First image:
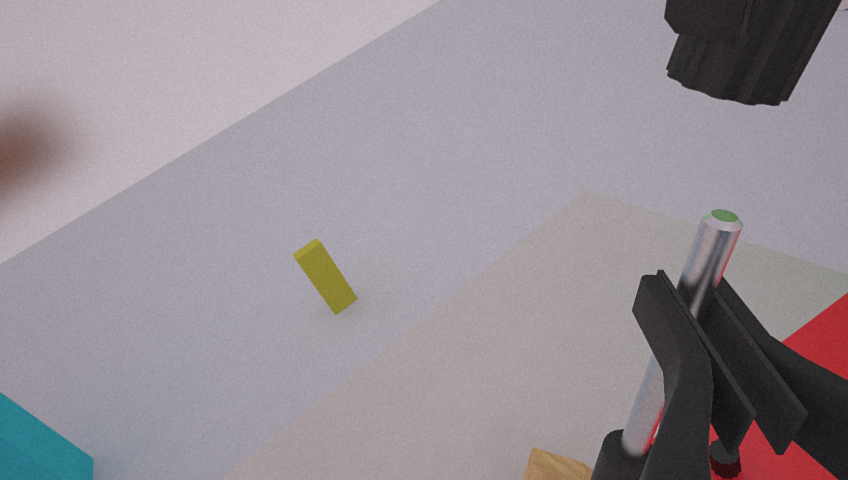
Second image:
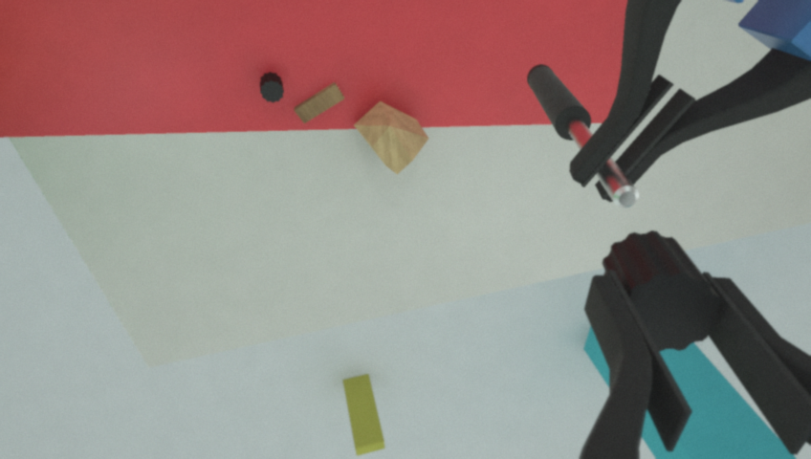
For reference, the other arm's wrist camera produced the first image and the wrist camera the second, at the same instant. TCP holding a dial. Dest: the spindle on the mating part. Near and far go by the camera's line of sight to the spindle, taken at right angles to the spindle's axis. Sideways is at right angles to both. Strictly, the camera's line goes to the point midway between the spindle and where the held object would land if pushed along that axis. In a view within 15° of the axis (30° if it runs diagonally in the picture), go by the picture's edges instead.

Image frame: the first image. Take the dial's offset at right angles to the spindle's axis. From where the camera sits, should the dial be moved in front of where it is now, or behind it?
in front

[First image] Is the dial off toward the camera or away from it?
away

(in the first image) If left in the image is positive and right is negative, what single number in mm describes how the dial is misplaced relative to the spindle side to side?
+6.4 mm

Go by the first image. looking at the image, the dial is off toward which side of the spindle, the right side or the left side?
the left side

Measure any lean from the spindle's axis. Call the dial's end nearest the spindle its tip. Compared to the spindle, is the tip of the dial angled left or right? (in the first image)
Left.

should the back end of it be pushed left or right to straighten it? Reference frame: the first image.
left
